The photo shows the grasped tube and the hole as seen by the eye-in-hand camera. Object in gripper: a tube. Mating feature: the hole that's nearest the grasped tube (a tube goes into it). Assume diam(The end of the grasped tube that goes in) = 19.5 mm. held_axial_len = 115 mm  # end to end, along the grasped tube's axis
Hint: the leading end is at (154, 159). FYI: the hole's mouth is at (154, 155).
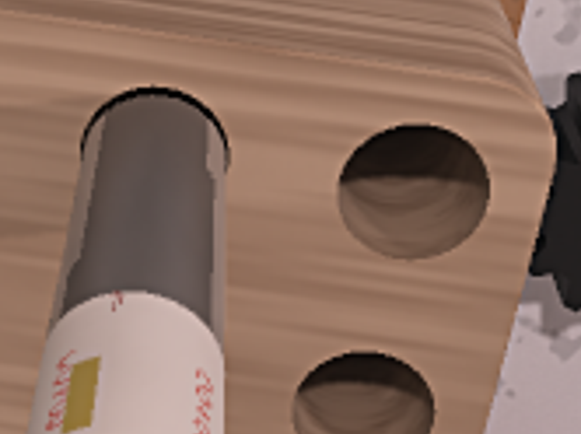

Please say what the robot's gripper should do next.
It's lined up and straight, so guide it straight in.
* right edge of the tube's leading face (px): (218, 165)
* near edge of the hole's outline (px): (161, 87)
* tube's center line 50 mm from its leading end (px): (135, 341)
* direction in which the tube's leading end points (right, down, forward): [0.11, -0.42, 0.90]
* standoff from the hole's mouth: 1 mm
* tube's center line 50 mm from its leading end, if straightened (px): (135, 341)
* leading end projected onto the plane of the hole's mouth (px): (154, 156)
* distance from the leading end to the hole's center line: 0 mm
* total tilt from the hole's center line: 0°
